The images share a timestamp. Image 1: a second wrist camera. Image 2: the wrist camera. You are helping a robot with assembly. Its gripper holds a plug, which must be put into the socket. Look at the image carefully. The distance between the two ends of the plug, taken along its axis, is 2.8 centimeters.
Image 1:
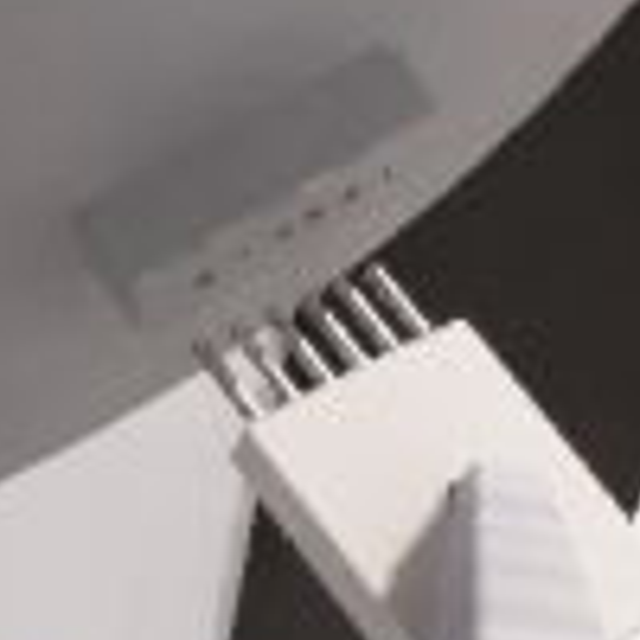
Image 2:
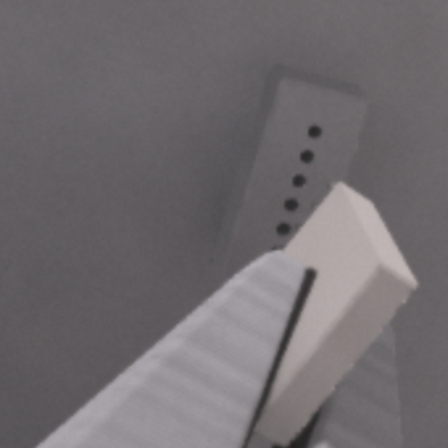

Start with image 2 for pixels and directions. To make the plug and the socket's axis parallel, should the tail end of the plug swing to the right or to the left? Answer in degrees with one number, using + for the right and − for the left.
1
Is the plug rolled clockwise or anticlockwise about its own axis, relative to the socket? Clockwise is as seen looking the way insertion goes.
Clockwise
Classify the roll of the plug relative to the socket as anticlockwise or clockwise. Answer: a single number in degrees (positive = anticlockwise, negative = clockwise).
-21
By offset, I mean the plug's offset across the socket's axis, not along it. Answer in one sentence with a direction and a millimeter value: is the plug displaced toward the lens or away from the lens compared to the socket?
It is displaced 3 mm away from the lens.
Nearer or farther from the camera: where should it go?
nearer
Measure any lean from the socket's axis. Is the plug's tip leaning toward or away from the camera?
It's leaning away from the camera.
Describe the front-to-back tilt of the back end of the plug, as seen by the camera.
Leaning toward the camera
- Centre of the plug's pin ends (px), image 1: (288, 303)
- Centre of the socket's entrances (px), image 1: (297, 226)
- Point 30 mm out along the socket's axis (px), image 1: (599, 620)
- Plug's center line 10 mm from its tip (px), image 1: (389, 432)
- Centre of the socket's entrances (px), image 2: (295, 193)
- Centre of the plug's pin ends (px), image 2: (290, 238)
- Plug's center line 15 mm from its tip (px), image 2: (311, 296)
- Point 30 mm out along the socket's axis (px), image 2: (356, 315)
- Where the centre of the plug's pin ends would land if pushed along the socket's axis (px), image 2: (284, 224)
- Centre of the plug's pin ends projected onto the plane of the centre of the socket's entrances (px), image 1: (249, 253)
